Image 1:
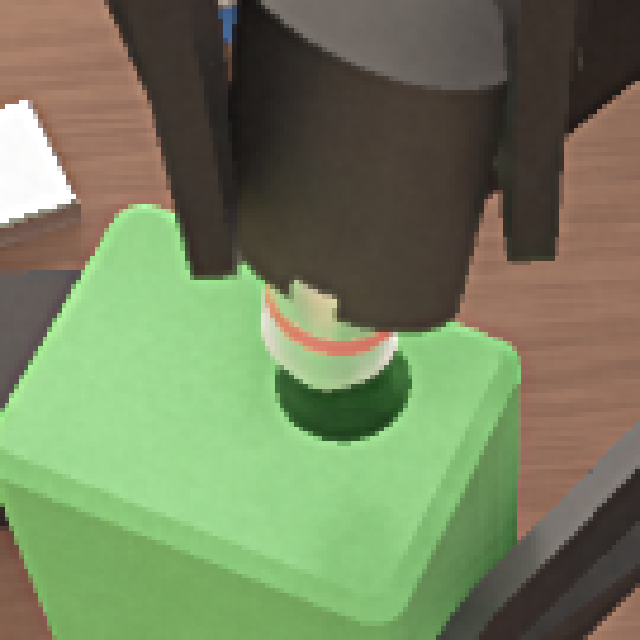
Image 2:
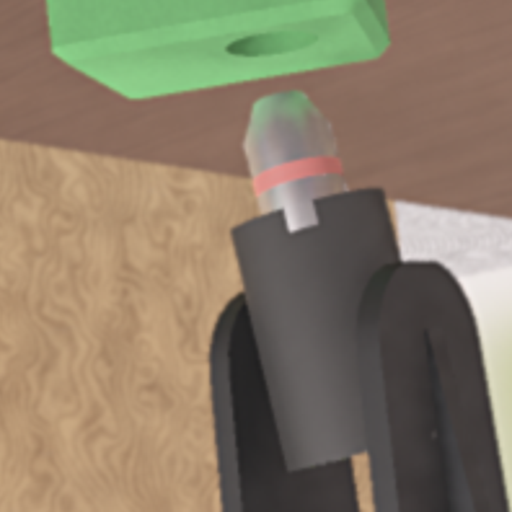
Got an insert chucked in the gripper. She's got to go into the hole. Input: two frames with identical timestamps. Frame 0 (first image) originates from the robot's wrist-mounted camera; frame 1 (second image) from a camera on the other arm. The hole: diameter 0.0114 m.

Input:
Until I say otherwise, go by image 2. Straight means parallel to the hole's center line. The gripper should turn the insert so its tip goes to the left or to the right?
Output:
So the tip goes to the right.
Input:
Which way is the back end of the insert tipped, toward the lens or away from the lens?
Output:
Toward the lens
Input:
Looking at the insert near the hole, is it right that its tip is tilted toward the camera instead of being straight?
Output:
No
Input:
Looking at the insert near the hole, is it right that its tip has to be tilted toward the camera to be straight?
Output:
Yes
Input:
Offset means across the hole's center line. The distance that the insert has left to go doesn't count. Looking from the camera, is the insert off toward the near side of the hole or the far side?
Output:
Far side
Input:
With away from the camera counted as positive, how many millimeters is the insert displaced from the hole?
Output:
2 mm
